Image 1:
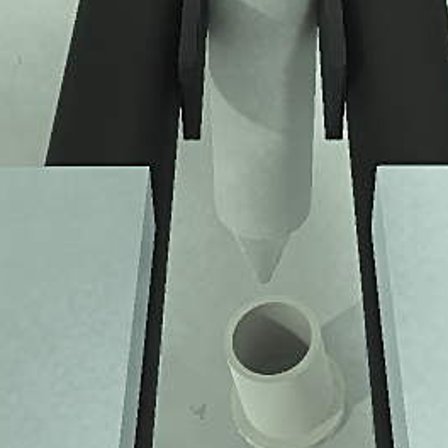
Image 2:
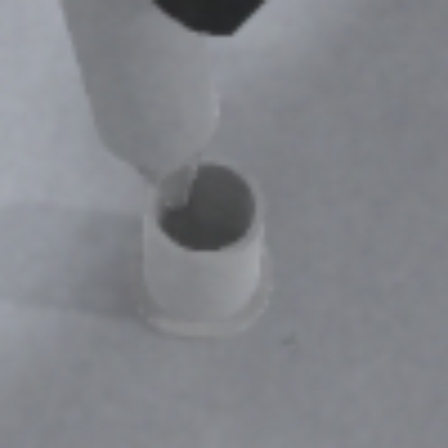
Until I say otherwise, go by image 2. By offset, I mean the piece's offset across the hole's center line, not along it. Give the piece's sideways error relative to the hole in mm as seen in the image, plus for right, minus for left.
-3.3 mm
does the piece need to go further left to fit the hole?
no
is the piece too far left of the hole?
yes
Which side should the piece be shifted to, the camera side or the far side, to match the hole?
The far side, 4.0 mm.
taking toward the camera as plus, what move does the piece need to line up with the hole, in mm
-4.0 mm
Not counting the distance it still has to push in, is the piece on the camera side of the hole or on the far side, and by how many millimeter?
On the camera side, 4.0 mm.
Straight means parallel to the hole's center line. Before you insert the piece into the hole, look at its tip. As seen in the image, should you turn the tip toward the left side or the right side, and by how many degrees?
The left side, 9 degrees
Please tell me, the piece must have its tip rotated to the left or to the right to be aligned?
To the left.
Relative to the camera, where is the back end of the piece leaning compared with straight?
Away from the camera
